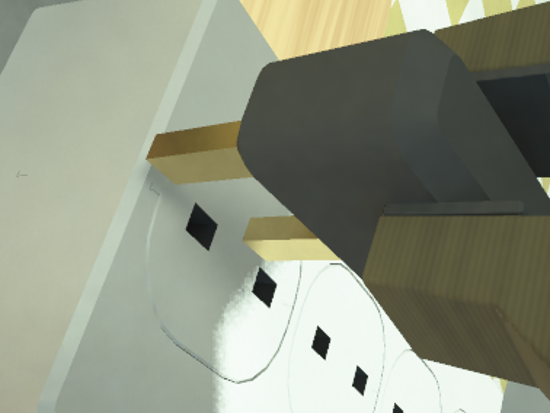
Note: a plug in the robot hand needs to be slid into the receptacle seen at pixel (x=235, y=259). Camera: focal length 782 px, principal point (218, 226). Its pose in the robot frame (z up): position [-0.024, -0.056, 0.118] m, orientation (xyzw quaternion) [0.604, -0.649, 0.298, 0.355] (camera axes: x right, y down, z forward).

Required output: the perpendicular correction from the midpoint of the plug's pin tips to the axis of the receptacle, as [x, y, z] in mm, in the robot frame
[-10.6, -14.3, 0.0]
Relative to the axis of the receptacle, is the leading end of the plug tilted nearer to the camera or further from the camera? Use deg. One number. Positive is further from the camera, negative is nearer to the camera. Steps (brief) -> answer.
If it were straight, the plug would be seen about 55° from end-on
It's seen about 47° from end-on
Its tail end leans 55 - 47 = 8° nearer to the camera, so its leading end points further from the camera
So: 8
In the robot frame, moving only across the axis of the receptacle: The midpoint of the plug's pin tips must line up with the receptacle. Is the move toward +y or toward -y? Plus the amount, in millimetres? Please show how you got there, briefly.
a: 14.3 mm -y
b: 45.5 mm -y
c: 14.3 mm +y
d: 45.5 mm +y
Move toward the bottom of the picture ≈ 8.6 mm, along [-0.99, 0.13, 0.00]
Move further from the camera ≈ 15.6 mm, along [-0.13, -0.99, 0.00]
y: 8.6 × 0.13 + 15.6 × -0.99 = -14.3 mm
So: a
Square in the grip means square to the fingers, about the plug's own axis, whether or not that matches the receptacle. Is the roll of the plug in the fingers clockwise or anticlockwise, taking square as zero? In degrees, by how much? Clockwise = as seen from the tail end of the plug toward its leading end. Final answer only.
4° anticlockwise
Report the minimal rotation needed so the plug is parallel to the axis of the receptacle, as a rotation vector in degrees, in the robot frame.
[7, -5, 0]
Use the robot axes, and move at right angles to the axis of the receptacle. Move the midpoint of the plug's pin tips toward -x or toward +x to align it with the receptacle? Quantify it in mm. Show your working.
Move toward the bottom of the picture ≈ 8.6 mm, along [-0.99, 0.13, 0.00]
Move further from the camera ≈ 15.6 mm, along [-0.13, -0.99, 0.00]
x: 8.6 × -0.99 + 15.6 × -0.13 = -10.5 mm
So: 10.5 mm -x
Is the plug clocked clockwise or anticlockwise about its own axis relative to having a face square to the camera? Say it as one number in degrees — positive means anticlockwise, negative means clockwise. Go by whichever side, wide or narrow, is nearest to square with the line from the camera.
-34
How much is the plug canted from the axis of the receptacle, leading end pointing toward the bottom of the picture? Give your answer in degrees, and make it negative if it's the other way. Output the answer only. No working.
4
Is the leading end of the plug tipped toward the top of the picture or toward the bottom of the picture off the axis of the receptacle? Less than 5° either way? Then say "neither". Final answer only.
neither
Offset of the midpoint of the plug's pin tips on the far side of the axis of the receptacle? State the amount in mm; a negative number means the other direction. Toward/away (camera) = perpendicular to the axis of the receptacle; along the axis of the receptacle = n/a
-15.6
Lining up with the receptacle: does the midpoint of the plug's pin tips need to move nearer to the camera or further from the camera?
further
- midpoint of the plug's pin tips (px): (212, 202)
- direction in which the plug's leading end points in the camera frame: [-0.74, 0.03, 0.67]
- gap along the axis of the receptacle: 5.7 mm
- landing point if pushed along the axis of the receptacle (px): (180, 201)
